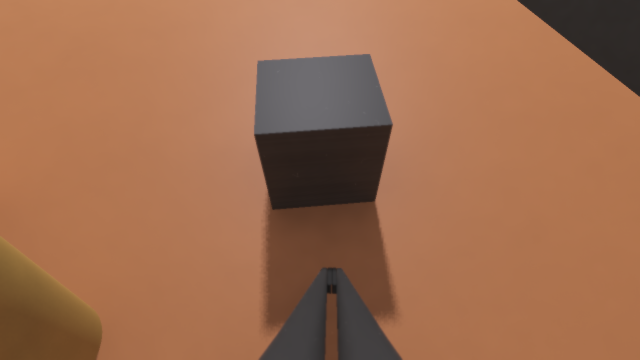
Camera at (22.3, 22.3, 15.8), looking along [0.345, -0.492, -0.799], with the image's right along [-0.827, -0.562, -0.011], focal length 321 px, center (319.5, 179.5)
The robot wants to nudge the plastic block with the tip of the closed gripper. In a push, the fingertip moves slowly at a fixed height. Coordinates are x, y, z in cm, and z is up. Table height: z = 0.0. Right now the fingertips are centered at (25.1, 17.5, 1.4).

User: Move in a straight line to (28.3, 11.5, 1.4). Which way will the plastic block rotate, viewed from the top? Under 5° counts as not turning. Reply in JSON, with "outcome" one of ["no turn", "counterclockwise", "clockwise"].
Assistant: {"outcome": "counterclockwise"}

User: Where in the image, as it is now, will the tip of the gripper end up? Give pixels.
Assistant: (341, 161)

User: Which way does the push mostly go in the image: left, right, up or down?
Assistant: up

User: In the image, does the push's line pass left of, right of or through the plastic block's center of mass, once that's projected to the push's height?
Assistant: Right of it
